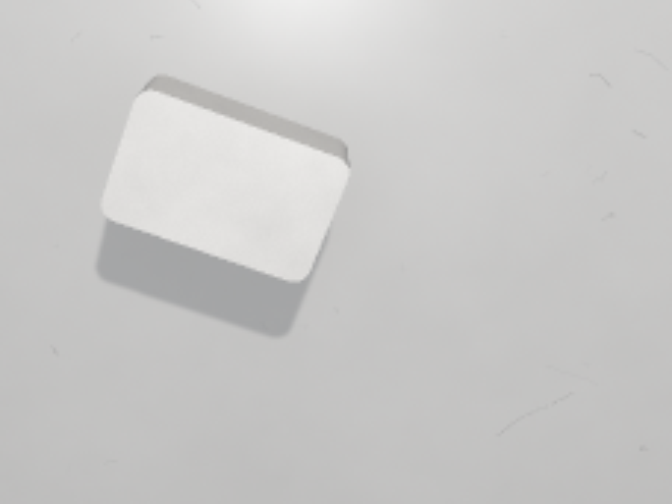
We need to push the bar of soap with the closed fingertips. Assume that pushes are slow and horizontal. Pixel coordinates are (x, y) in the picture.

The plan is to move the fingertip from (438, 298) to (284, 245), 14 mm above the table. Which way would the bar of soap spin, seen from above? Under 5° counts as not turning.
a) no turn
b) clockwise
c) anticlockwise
b
